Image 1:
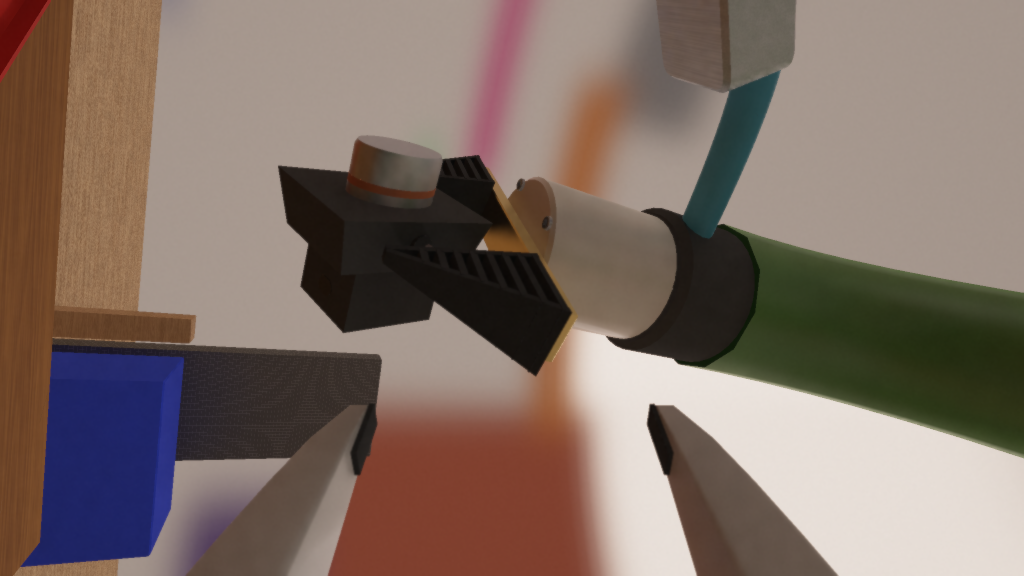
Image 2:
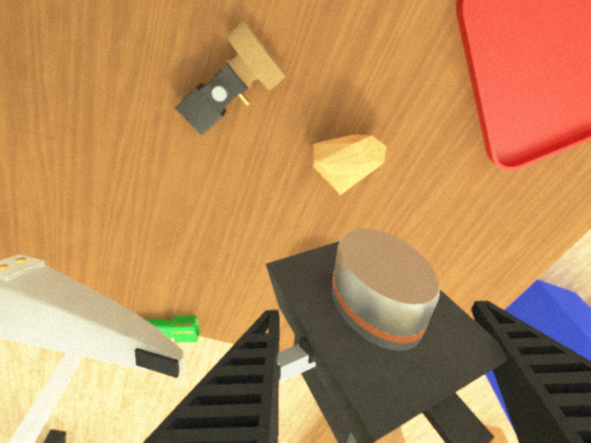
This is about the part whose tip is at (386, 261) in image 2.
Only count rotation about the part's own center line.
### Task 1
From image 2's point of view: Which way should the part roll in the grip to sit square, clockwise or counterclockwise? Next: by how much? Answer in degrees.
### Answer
clockwise, 27 deg

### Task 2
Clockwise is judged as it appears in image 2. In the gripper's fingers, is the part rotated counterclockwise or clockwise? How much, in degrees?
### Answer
counterclockwise, 27 deg

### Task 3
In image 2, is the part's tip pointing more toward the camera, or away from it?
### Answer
toward
